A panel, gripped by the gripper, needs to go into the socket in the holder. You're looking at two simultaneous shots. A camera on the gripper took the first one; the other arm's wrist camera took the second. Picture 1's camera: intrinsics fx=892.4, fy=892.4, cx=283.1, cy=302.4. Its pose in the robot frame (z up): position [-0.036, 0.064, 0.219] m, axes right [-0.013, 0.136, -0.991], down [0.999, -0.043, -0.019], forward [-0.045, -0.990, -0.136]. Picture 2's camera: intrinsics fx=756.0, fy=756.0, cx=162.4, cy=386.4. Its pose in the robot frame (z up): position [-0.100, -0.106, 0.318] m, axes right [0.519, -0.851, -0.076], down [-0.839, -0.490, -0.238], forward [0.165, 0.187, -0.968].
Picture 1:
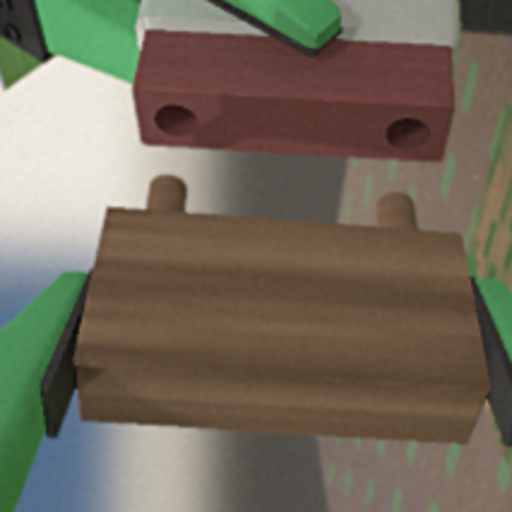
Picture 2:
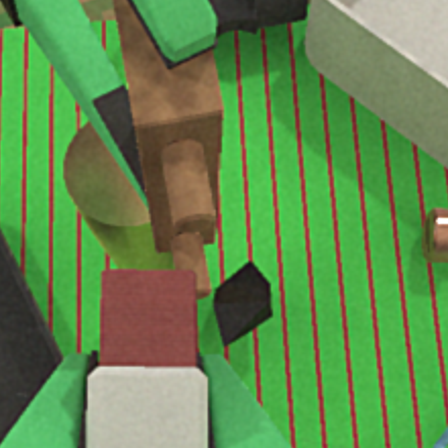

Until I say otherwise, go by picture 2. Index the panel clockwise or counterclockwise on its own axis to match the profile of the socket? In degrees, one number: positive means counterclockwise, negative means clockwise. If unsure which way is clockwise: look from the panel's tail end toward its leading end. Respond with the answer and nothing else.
5
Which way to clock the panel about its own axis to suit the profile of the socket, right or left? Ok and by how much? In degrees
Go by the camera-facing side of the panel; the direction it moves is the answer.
Right, 5°
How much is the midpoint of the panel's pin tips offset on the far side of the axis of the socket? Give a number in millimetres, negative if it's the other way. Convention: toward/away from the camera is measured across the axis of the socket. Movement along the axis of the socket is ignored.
-0.5
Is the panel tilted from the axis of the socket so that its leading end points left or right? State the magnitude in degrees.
Right, 10°
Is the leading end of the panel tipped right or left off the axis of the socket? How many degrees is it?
Right, 10°
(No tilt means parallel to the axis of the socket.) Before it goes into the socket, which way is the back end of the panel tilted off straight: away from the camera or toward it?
The back end is tilted 3° away from the camera.
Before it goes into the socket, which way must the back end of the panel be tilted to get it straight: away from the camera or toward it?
The back end must be tilted 3° toward the camera.
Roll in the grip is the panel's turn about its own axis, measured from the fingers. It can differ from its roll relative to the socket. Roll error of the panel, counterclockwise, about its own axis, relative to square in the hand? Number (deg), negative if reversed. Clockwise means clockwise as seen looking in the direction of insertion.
-4
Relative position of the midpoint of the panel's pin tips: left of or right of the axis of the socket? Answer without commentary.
Right
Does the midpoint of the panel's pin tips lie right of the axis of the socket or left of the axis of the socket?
Right
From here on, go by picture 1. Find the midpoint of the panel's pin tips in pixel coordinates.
[282, 195]
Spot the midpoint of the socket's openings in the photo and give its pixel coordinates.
[291, 127]
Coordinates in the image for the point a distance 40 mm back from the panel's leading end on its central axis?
[280, 394]
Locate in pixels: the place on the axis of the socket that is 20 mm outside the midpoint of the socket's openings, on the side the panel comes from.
[283, 227]
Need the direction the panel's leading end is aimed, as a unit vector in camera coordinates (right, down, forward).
[0.00, -0.73, 0.69]
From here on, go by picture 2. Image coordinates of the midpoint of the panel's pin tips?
[195, 266]
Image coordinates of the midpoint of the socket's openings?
[146, 308]
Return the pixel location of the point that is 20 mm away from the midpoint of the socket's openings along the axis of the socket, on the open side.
[147, 193]
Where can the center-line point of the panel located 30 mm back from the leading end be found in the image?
[166, 103]
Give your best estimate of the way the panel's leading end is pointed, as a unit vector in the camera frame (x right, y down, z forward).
[0.16, 0.97, -0.16]
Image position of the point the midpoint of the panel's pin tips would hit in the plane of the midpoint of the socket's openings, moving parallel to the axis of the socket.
[195, 308]
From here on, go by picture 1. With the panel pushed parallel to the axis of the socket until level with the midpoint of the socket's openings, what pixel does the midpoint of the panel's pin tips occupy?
[285, 162]
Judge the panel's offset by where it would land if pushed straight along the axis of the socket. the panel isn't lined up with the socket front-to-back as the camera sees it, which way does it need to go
forward, toward the camera
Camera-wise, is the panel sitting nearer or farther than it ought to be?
farther
